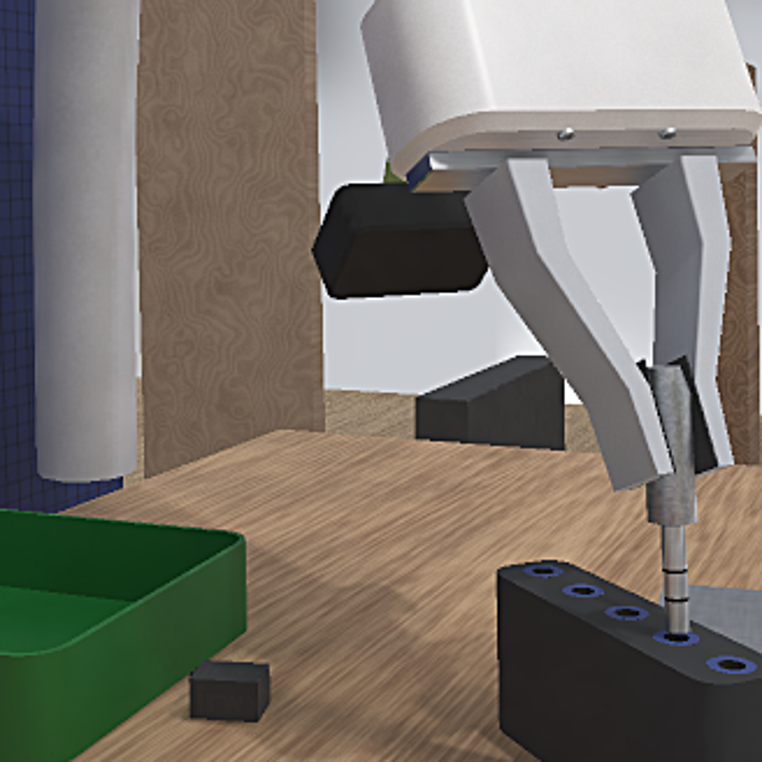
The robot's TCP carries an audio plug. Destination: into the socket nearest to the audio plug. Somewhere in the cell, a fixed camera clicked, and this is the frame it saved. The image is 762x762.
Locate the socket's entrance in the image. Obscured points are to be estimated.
[676, 637]
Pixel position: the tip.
[678, 633]
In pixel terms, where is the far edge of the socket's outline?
[676, 633]
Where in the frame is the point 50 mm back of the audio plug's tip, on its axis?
[668, 445]
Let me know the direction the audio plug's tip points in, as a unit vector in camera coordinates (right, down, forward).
[0.05, 1.00, -0.02]
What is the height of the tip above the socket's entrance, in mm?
1.4 mm
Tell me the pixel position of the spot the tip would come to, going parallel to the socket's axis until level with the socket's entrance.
[678, 638]
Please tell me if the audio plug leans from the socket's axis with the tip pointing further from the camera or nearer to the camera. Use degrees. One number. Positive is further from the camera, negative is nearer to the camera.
-3
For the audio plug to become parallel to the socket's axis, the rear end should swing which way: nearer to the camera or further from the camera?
Nearer
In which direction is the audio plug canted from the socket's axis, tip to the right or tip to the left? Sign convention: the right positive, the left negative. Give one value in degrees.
2
